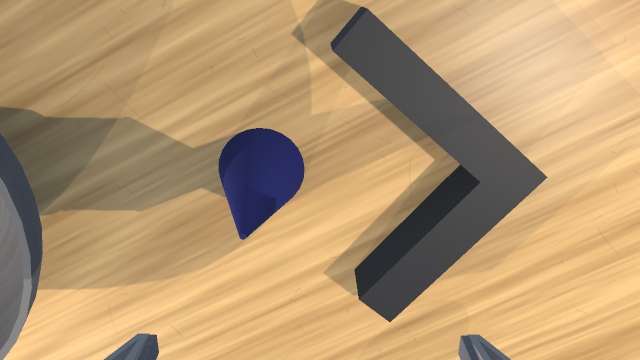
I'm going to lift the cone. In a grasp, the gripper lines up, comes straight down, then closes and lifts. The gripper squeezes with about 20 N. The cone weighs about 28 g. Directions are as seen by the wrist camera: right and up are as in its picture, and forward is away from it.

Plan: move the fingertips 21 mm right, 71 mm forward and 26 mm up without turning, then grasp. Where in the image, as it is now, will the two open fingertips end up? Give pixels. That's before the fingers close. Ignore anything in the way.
(270, 217) and (462, 218)

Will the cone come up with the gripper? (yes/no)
no

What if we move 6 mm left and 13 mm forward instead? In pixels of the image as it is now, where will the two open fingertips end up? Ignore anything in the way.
(150, 327) and (423, 328)

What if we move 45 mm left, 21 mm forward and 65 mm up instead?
(25, 99) and (285, 102)

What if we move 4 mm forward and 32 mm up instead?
(163, 215) and (454, 217)
